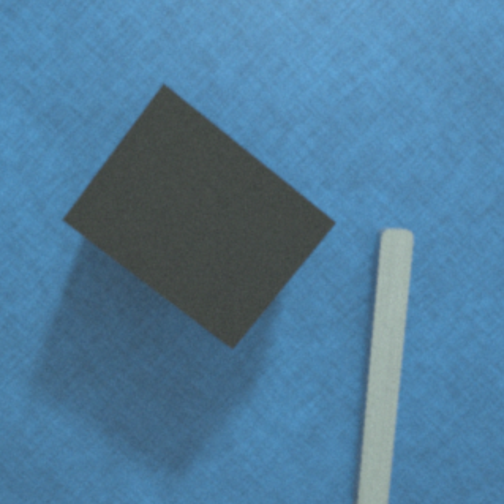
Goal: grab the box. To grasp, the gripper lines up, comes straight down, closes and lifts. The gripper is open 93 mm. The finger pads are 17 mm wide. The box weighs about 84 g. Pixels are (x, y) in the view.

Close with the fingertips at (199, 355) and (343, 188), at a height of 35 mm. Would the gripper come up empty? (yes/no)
no
